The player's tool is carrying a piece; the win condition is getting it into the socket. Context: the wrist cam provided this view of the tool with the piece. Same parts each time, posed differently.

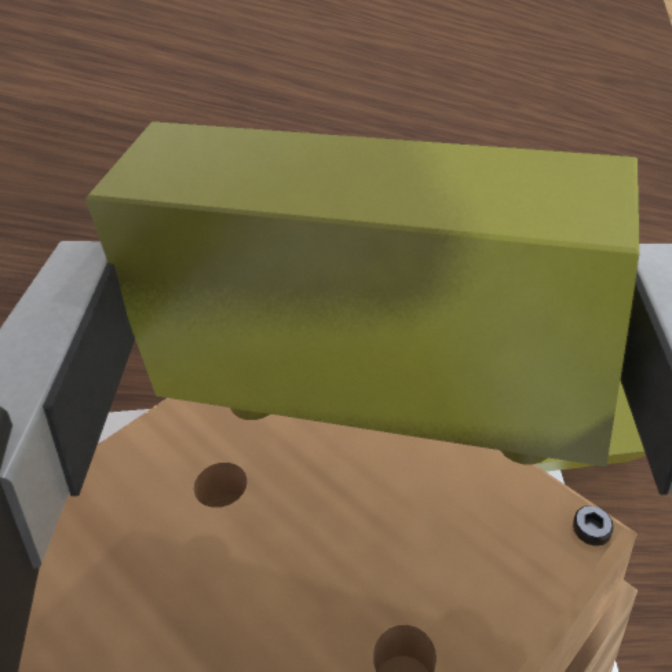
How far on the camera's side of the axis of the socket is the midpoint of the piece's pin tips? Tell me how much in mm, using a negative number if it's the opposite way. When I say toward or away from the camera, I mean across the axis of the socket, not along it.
-8.4
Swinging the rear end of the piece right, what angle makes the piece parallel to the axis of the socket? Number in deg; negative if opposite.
5
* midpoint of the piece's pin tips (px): (385, 419)
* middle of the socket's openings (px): (304, 562)

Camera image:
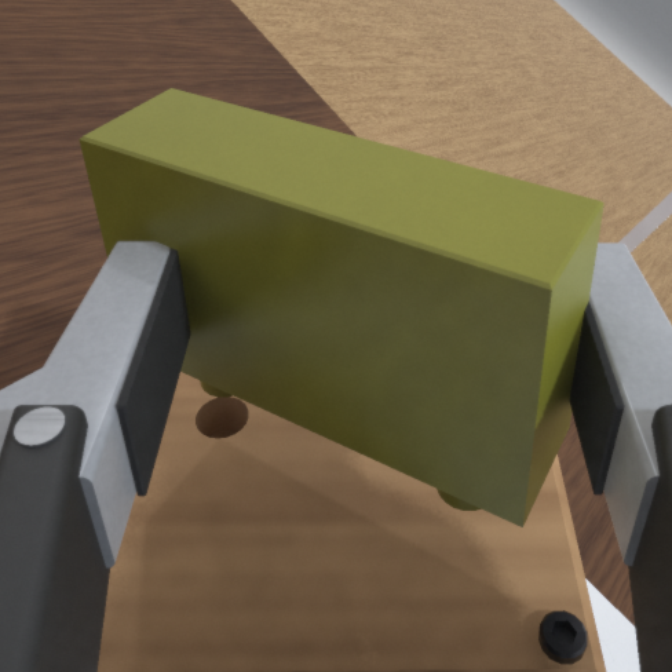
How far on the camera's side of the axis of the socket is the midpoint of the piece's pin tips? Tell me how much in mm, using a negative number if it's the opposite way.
13.2
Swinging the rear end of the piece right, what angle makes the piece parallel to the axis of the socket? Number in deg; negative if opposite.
1
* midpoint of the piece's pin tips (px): (338, 429)
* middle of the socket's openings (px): (344, 416)

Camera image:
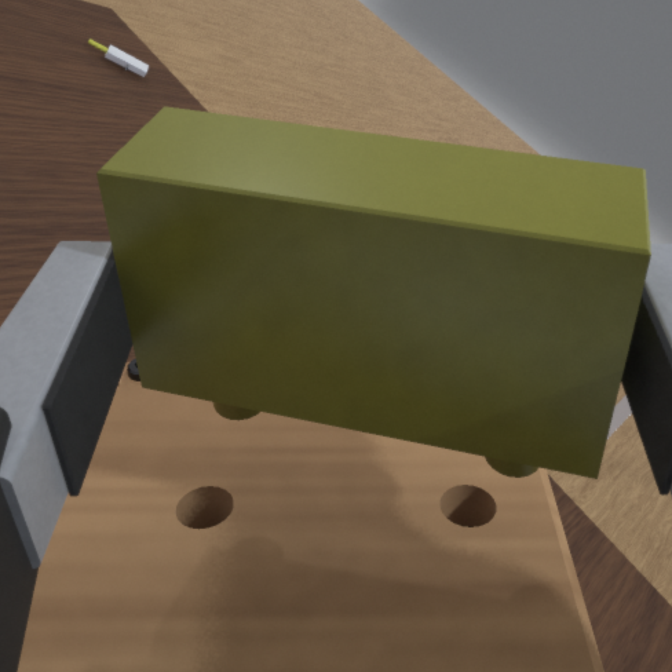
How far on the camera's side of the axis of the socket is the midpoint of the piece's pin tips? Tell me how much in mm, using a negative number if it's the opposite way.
1.7
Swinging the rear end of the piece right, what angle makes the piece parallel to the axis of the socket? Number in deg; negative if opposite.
0
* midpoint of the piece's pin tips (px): (372, 427)
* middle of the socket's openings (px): (337, 506)

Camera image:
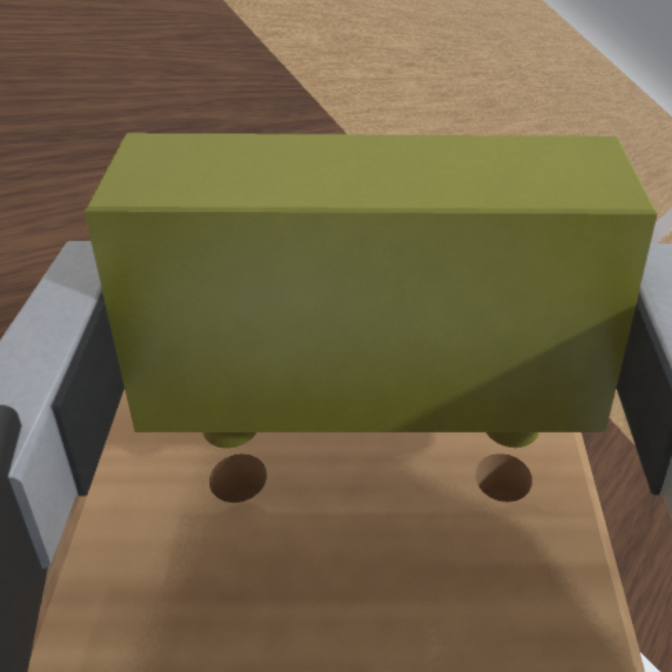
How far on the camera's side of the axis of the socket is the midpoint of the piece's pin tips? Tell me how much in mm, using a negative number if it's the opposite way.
0.0
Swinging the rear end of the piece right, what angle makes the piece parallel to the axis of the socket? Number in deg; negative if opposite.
0
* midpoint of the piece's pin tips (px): (371, 427)
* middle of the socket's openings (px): (371, 477)

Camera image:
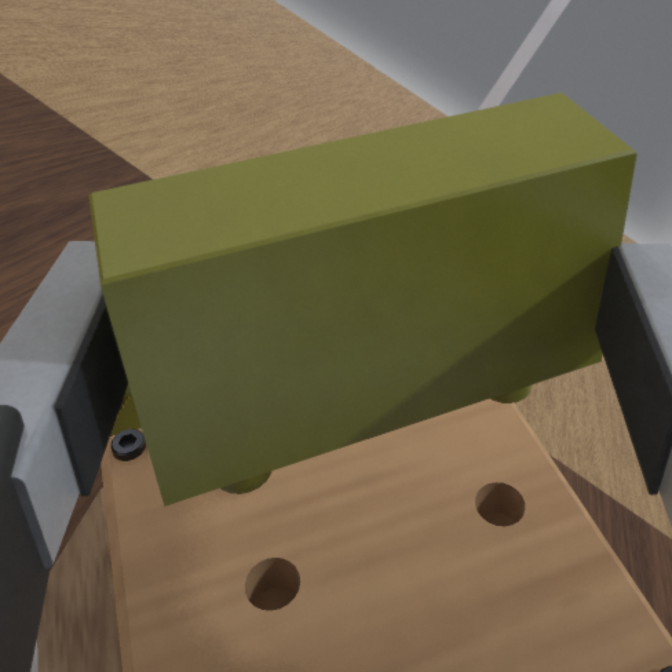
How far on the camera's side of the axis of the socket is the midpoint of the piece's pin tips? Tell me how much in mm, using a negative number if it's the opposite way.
0.9
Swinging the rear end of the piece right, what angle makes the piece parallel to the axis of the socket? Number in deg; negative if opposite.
2
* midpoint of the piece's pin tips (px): (380, 425)
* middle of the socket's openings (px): (391, 541)

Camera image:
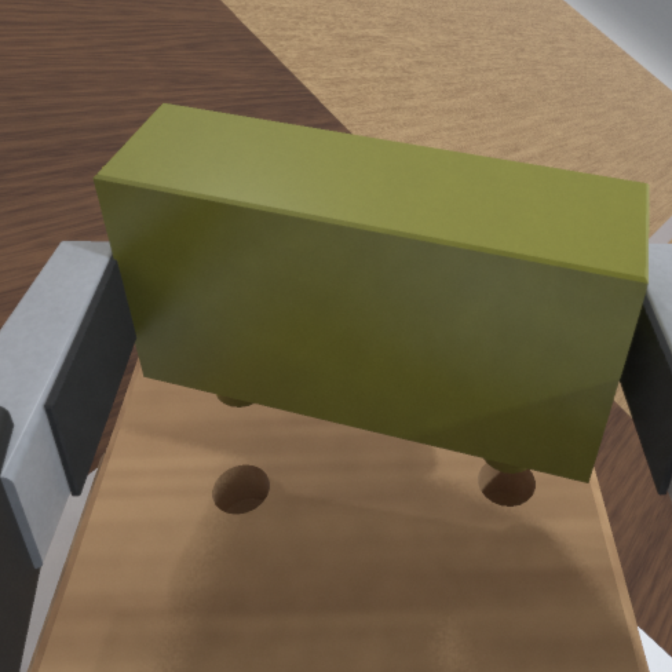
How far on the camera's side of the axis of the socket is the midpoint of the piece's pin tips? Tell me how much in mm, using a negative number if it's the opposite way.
-2.7
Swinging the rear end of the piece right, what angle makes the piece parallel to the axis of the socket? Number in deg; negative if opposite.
-2
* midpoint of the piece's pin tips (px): (370, 417)
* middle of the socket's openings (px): (373, 485)
